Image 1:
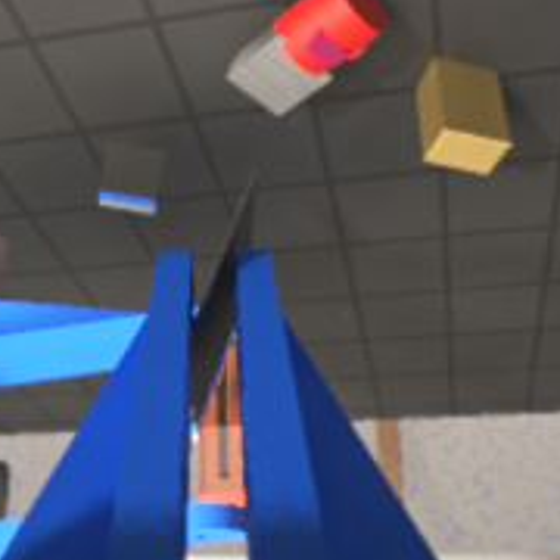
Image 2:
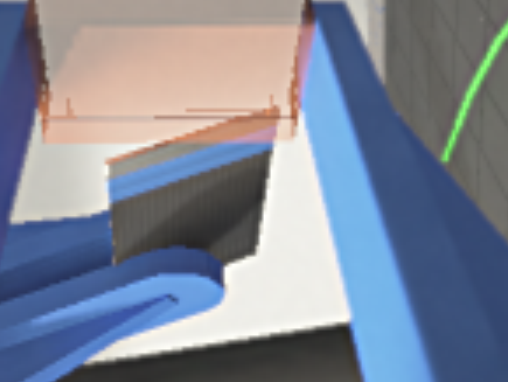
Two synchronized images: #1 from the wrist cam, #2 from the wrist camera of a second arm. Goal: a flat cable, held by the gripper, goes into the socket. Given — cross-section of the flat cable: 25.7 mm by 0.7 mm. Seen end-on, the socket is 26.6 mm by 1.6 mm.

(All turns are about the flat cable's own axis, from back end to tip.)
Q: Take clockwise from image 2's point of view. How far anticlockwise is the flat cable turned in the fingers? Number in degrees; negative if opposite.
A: 20

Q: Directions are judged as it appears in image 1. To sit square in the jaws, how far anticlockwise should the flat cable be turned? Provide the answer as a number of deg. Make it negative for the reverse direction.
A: 20
